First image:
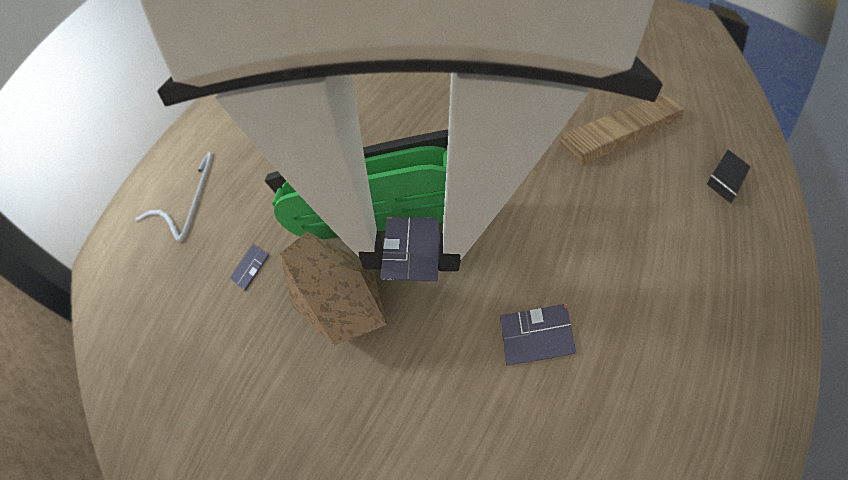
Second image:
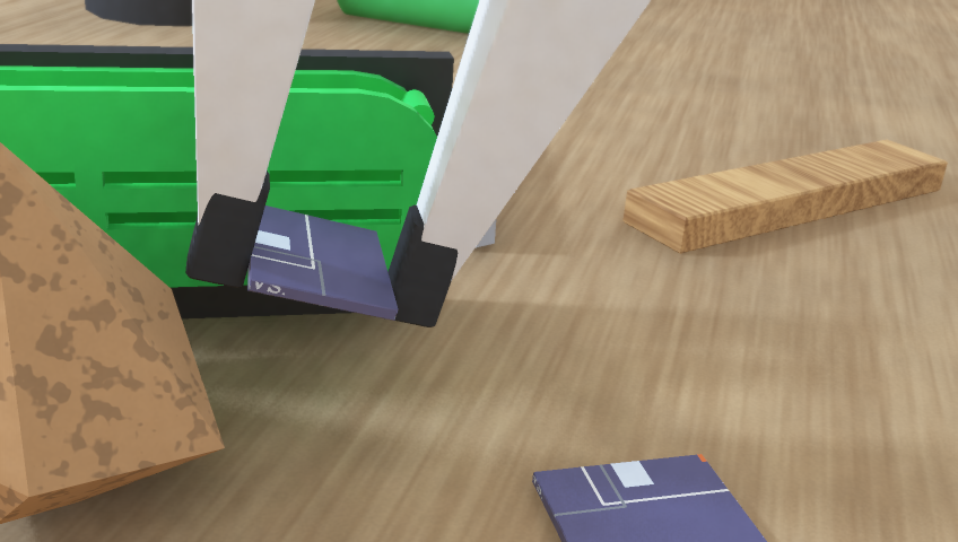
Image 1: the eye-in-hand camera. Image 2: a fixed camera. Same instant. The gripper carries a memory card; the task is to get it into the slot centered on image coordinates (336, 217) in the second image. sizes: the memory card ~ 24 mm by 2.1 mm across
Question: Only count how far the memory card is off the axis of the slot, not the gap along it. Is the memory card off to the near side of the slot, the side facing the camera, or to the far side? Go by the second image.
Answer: near
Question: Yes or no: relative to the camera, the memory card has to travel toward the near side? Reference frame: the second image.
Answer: No
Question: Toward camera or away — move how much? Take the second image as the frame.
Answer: 4 mm away from the camera.
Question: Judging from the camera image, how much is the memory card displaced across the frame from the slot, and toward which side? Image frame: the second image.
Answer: 5 mm toward the left
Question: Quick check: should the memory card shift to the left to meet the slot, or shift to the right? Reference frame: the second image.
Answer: It should shift to the right.
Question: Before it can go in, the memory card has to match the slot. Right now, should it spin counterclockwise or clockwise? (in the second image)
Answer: counterclockwise
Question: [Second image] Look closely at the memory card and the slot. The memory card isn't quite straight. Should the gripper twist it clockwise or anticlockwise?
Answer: anticlockwise
